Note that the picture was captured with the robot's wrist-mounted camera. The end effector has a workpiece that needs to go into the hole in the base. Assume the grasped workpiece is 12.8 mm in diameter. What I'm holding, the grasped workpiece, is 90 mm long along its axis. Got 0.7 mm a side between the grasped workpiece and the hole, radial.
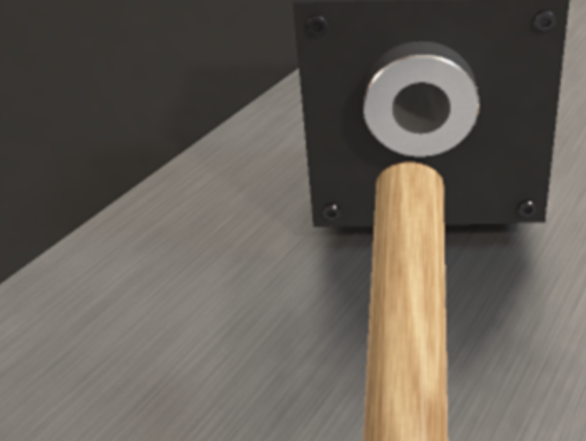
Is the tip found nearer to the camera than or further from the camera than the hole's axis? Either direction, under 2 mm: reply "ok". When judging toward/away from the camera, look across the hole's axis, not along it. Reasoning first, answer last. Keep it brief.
Tip at [409, 179], hole at [421, 108]
Gap along the axis ≈ 40.5 mm
Pushed straight in, it lands at [405, 84]
Its miss has a component of 25.1 px nearer to the camera
Scale that way ≈ 3.74 px/mm
Offset = 25.1 / 3.74 = 6.7 mm
=> nearer

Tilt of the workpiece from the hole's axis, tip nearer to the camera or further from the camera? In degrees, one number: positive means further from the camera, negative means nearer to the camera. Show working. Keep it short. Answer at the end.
If it were straight, the workpiece would be seen about 34° from end-on
It's seen about 48° from end-on
Its back end leans 48 - 34 = 14° further from the camera, so its tip points nearer to the camera
=> -14

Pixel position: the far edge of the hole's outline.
[422, 134]

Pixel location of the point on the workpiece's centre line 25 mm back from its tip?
[407, 287]

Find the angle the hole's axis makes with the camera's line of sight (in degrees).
29

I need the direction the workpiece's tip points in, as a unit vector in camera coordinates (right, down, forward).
[0.03, -0.75, 0.66]

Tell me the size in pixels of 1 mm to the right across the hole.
4.2

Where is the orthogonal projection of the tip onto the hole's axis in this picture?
[428, 206]

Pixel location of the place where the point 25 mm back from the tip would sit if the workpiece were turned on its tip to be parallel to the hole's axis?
[413, 262]
